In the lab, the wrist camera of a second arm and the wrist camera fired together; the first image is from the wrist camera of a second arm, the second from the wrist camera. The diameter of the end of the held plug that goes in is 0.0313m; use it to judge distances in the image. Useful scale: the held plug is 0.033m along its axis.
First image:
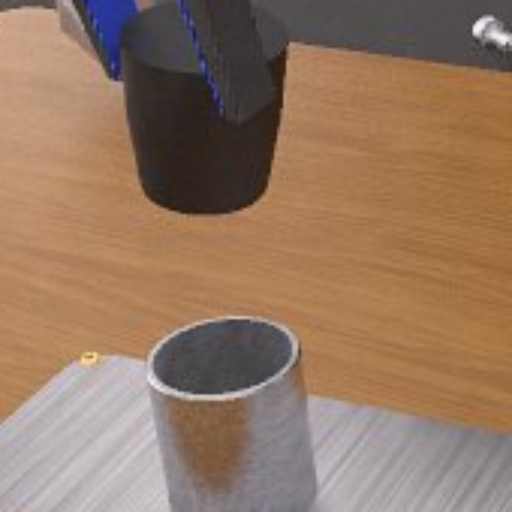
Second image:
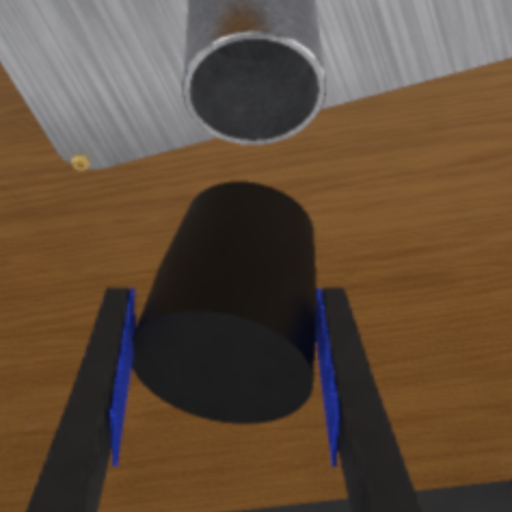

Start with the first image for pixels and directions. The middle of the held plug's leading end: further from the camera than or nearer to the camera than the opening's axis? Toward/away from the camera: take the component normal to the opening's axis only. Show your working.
The first image: leading end at (204, 181), opening at (222, 355)
The second image: leading end at (249, 227), opening at (254, 91)
Let g be the gap along the axis, d the offset away from the first image's camera, and s the offset to the right in the first image
s ≈ 1.9 mm
In the first image it looks 36.1 mm out along the axis: 0.86 g + 0.52 d = 36.1
In the second image it looks -1.8 mm across the axis (right is positive): 0.79 d - 0.61 s = -1.8
Solving: g = 42.5 mm, d = -0.8 mm
Answer: Nearer
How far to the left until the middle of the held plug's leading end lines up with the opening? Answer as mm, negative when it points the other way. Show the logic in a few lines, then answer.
Leading end at (204, 181), opening at (222, 355)
Gap along the axis ≈ 42.7 mm
Pushed straight in, it lands at (231, 356)
Its miss has a component of 8.4 px to the right
Scale that way ≈ 4.52 px/mm
Offset = 8.4 / 4.52 = 1.9 mm
Answer: +1.9
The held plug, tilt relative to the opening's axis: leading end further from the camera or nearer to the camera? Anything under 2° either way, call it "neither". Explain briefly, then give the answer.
Leading end at (204, 181)
20 mm back along its center line: (204, 95)
If it were straight, that would be at (190, 91)
The difference has a component of 4.5 px nearer to the camera
At about 1.78 px/mm, that's 4.5 / 1.78 = 2.5 mm
Its rear end leans asin(2.5 / 20) = 7° that way, so its leading end points further from the camera
Answer: Further
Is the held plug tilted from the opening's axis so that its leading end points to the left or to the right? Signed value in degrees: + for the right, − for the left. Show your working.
Leading end at (204, 181)
20 mm back along its center line: (204, 95)
If it were straight, that would be at (190, 91)
The difference has a component of 12.5 px to the right
At about 5.01 px/mm, that's 12.5 / 5.01 = 2.5 mm
Its rear end leans asin(2.5 / 20) = 7° that way, so its leading end points to the left
Answer: -7
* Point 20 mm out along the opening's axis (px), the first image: (210, 276)
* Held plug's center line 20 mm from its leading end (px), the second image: (232, 308)
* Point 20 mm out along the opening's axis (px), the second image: (256, 148)
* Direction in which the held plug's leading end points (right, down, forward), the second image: [0.17, -0.59, 0.79]
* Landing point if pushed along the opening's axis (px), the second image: (246, 95)
